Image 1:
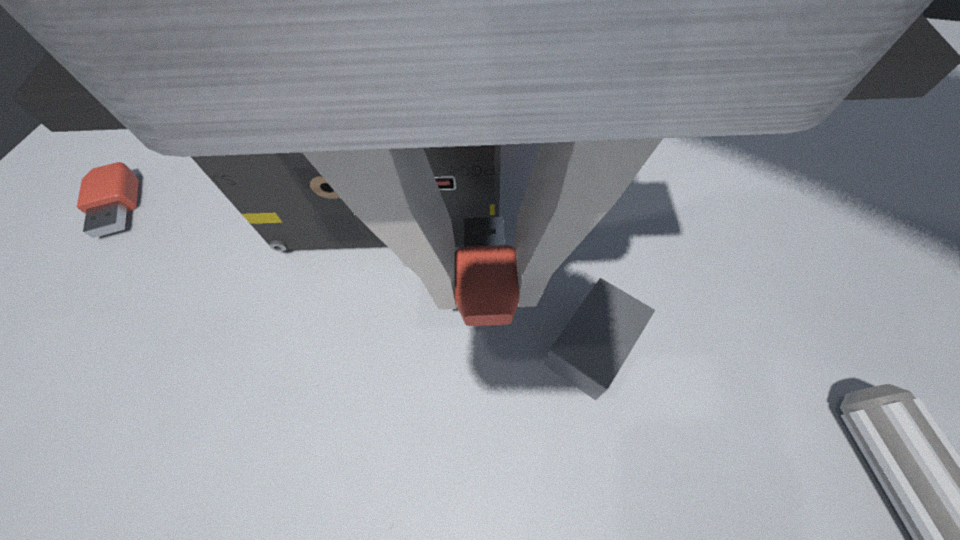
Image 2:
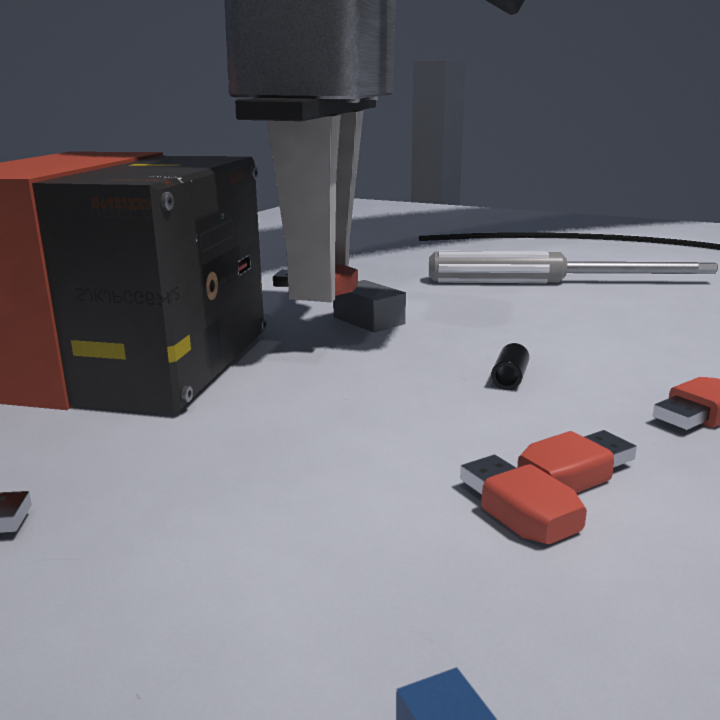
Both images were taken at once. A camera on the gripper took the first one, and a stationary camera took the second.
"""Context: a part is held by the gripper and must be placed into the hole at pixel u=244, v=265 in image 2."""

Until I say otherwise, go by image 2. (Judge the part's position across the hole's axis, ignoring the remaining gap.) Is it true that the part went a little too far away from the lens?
Yes
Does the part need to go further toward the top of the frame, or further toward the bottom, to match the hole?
Further toward the top
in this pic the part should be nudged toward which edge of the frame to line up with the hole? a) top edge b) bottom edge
a
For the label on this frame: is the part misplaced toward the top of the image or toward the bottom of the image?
Bottom
